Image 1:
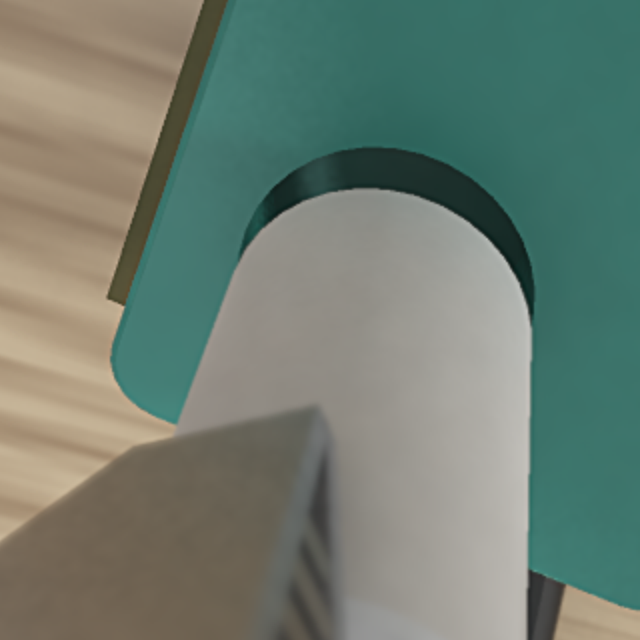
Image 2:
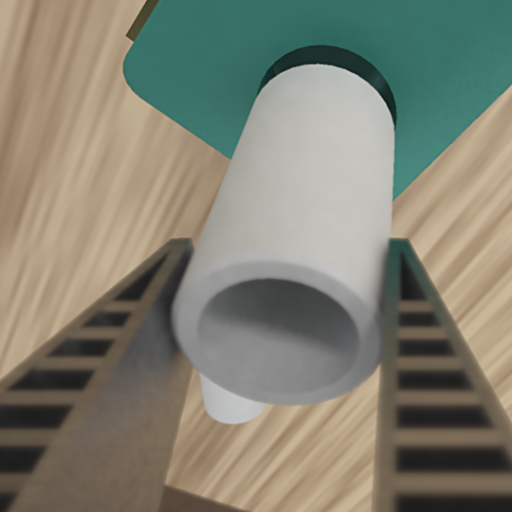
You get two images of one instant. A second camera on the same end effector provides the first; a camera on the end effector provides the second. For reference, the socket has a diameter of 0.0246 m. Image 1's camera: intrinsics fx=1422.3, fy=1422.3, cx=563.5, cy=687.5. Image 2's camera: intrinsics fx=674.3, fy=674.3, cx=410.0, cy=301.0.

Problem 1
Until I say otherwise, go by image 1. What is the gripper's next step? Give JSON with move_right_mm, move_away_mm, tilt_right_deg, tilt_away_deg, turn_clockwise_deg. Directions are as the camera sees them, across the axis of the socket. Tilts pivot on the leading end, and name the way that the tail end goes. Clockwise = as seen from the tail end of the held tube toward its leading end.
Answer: {"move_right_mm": 0.0, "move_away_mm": 0.0, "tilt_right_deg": 0, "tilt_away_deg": 0, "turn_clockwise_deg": 0}
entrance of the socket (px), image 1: (387, 294)
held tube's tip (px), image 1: (379, 337)
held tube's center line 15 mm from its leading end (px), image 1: (361, 437)
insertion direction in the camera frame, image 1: [-0.01, -0.66, 0.75]
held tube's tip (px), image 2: (322, 134)
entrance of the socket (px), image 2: (326, 115)
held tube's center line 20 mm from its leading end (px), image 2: (309, 200)
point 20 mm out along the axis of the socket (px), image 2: (314, 173)
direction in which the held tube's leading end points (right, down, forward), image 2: [0.00, -0.66, 0.75]
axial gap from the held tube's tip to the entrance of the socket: 7.4 mm
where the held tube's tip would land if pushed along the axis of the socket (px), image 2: (326, 115)
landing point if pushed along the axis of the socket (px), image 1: (387, 295)
